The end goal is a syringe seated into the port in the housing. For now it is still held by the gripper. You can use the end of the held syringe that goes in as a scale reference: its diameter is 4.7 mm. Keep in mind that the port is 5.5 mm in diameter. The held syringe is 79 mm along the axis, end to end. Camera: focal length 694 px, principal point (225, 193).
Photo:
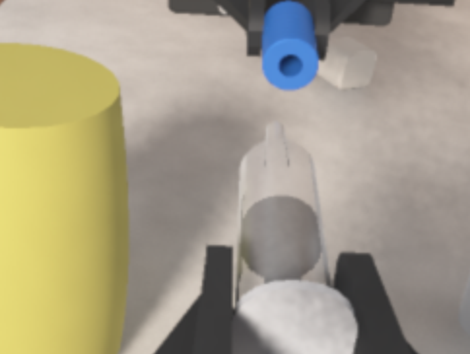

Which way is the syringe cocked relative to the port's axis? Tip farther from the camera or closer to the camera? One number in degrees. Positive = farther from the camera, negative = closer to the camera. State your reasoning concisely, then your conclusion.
If it were straight, the syringe would be seen about 30° from end-on
It's seen about 28° from end-on
Its rear end leans 30 - 28 = 2° closer to the camera, so its tip points farther from the camera
Final answer: 2

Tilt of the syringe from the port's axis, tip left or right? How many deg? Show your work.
Tip at (275, 130)
50 mm back along its center line: (283, 296)
If it were straight, that would be at (278, 305)
The difference has a component of 5.4 px right
At about 7.08 px/mm, that's 5.4 / 7.08 = 0.8 mm
Its rear end leans asin(0.8 / 50) = 1° that way, so its tip points left
Final answer: Left, 1°

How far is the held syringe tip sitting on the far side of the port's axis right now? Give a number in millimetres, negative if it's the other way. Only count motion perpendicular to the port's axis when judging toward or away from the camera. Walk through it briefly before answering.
Tip at (275, 130), port at (290, 65)
Gap along the axis ≈ 22.5 mm
Pushed straight in, it lands at (274, 80)
Its miss has a component of 14.0 px farther from the camera
Scale that way ≈ 4.06 px/mm
Offset = 14.0 / 4.06 = 3.4 mm
Final answer: 3.4
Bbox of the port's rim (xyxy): [278, 54, 302, 77]
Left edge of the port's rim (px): (278, 66)
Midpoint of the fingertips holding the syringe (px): (283, 269)
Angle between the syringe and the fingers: 1°
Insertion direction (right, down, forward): [0.05, -0.57, 0.82]
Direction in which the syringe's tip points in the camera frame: [0.04, -0.54, 0.84]
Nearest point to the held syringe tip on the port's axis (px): (293, 113)
